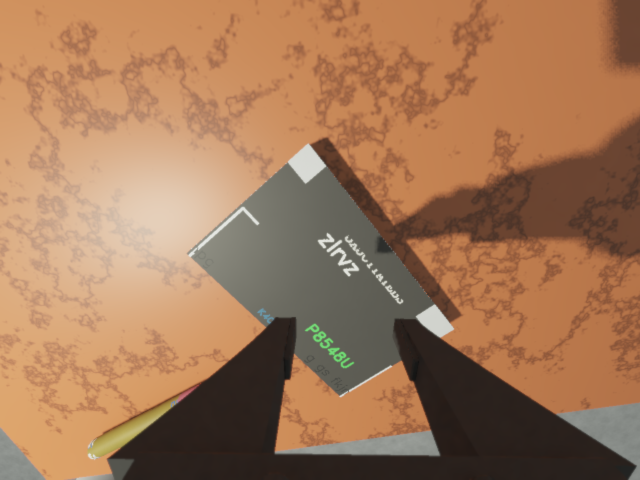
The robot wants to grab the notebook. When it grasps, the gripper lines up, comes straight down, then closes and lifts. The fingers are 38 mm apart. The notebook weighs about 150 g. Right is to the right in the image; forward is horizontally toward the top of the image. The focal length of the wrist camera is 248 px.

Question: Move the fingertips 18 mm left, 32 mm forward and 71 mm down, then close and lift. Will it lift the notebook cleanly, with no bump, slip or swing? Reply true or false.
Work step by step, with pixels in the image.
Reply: Open fingertips: (277, 208) and (338, 209)
Their height above the table: -1 mm
Way in: a finger hits the notebook at (342, 207).
Answer: false
